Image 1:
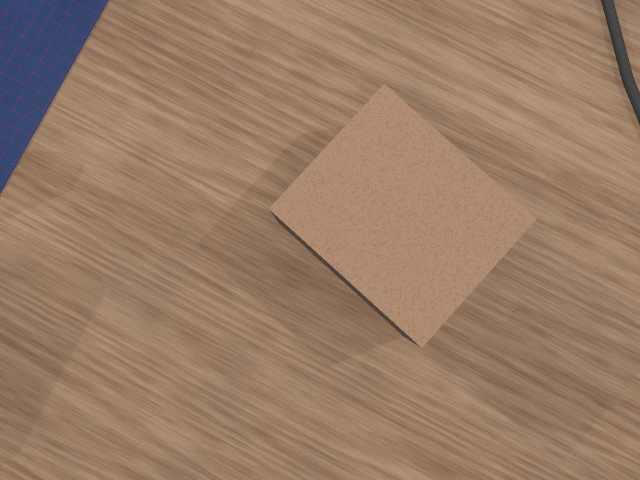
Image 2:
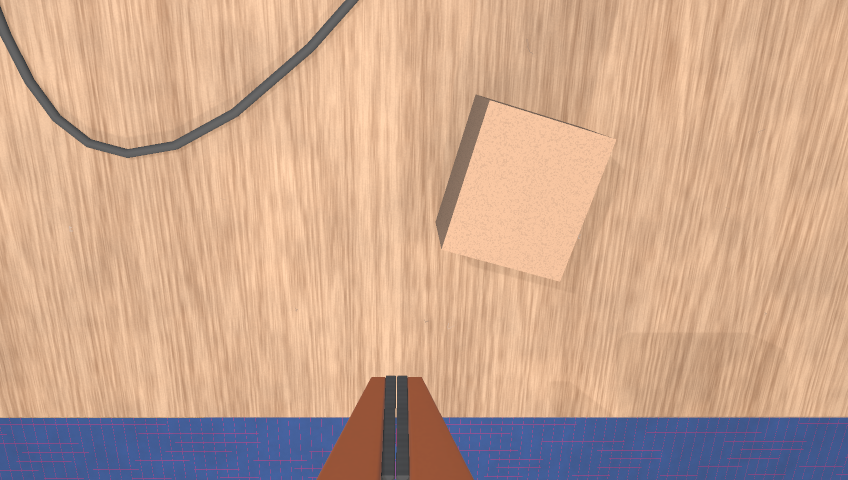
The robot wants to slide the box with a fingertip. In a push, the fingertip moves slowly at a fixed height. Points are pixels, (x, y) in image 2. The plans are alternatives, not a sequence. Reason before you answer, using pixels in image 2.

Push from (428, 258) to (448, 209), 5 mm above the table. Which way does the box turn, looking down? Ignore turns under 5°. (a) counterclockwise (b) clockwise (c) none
Center of mass: (516, 185)
Looking along the push, its line passes 24 mm left of the center of mass.
Pushing on the left turns it clockwise.
Answer: b

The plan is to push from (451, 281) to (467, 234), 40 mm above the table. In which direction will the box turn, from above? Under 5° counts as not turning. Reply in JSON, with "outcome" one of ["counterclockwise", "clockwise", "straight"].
Center of mass: (516, 185)
Looking along the push, its line passes 19 mm left of the center of mass.
Pushing on the left turns it clockwise.
Answer: {"outcome": "clockwise"}

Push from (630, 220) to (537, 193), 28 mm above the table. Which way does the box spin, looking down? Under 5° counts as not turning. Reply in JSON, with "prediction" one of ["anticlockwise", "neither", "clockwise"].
Center of mass: (516, 185)
The line of the push goes through the center of mass.
That leaves almost no lever to turn it.
Answer: {"prediction": "neither"}

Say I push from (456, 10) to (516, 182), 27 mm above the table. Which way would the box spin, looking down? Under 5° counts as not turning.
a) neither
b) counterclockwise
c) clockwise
Center of mass: (516, 185)
The line of the push goes through the center of mass.
That leaves almost no lever to turn it.
Answer: a
